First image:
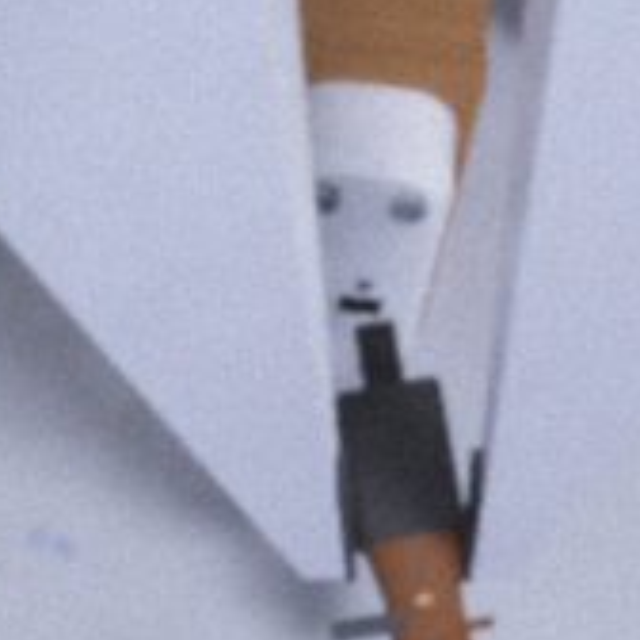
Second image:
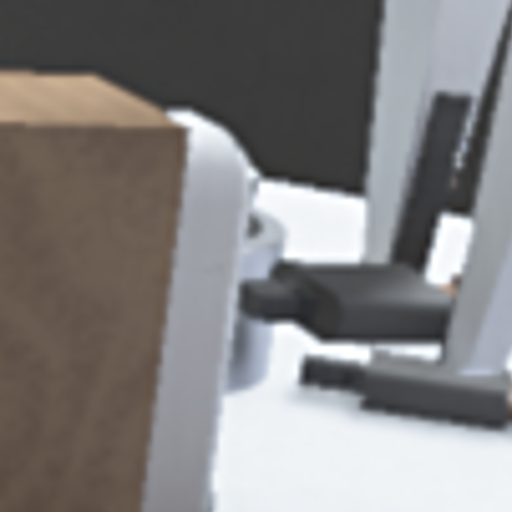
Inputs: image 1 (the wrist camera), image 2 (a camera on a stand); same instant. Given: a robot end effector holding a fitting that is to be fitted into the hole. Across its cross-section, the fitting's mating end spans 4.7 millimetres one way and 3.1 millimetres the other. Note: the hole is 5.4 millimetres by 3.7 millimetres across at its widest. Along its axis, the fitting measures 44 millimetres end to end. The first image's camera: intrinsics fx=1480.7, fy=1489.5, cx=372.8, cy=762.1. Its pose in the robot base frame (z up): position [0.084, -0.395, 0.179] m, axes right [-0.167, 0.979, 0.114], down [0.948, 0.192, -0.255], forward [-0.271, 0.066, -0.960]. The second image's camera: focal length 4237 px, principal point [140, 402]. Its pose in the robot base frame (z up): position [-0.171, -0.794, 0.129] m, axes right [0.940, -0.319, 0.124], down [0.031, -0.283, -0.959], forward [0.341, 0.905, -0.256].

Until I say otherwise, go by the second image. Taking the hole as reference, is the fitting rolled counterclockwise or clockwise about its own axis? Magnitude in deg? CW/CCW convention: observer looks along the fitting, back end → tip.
Counterclockwise, 9.4°

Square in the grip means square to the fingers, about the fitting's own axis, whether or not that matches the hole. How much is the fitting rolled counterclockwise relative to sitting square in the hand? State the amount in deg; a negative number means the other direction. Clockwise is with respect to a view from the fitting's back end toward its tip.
1.2
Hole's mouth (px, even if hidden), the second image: [186, 363]
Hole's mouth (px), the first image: [359, 305]
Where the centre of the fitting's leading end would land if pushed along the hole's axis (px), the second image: [188, 299]

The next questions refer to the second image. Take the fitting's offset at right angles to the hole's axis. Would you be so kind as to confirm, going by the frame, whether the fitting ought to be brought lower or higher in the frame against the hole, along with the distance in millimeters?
Lower, 6.7 mm

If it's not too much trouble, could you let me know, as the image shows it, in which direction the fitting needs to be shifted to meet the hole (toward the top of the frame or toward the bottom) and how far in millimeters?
Toward the bottom of the frame, 6.7 mm
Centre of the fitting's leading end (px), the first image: [373, 327]
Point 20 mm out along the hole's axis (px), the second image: [352, 363]
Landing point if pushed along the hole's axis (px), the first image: [376, 275]

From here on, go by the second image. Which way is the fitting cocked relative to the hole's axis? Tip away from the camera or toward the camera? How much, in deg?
Toward, 13.6°

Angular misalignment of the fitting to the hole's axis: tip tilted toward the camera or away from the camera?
Toward

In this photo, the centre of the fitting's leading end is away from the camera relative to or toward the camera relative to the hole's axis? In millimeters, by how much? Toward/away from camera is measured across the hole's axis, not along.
Toward, 0.6 mm
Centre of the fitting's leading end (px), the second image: [245, 300]
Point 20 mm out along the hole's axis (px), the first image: [351, 457]
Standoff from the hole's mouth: 6.7 mm
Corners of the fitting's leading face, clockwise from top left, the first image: [353, 325], [393, 317], [394, 329], [354, 336]
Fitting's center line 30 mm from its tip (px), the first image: [418, 576]
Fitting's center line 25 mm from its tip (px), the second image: [417, 305]
